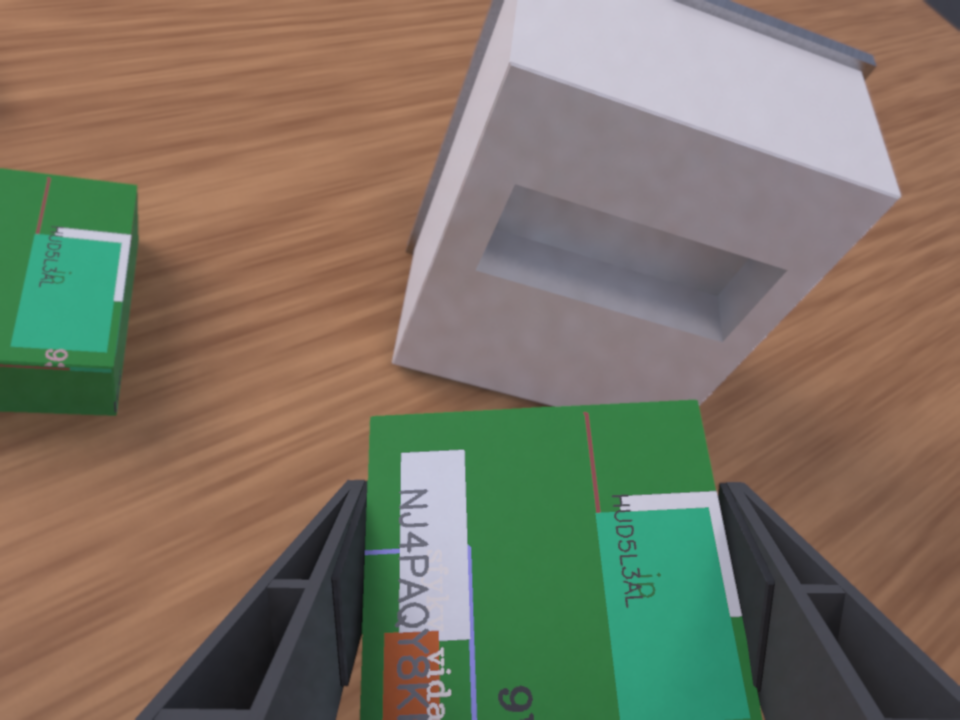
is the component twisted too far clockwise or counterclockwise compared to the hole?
counterclockwise

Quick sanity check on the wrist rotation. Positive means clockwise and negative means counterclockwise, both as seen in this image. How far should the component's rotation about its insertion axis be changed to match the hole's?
19.2°

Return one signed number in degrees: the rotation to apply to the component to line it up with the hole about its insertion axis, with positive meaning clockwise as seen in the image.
19.2

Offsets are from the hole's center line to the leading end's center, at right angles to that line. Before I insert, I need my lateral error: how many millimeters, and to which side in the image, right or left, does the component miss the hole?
16.7 mm, left

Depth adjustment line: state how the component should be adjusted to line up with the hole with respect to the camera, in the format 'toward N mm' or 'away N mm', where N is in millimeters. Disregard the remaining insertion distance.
away 7.5 mm

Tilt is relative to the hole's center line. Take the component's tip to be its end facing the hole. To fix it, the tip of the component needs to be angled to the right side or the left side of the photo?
It needs to be angled to the right side.

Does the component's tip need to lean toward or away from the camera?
It needs to lean away from the camera.

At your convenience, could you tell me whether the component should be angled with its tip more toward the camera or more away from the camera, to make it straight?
Away
